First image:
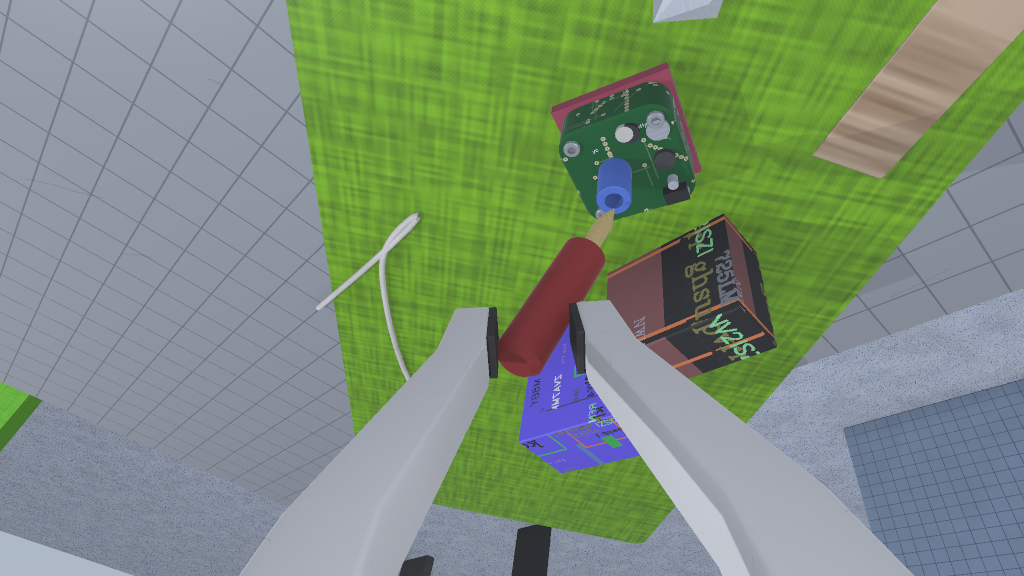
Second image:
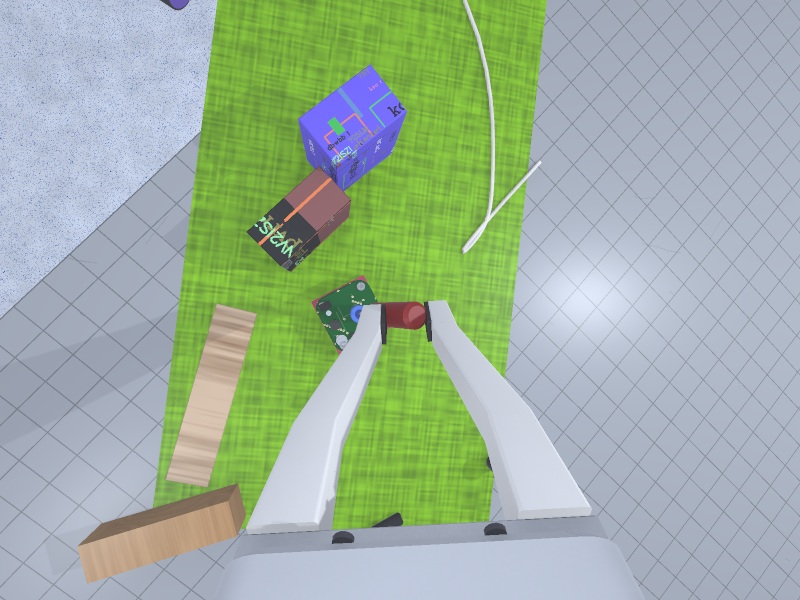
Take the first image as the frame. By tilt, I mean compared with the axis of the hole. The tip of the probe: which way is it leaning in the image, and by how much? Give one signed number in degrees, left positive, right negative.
-19.7°
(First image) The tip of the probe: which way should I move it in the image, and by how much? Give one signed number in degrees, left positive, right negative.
19.7°
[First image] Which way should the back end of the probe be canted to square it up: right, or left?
It should be canted right.
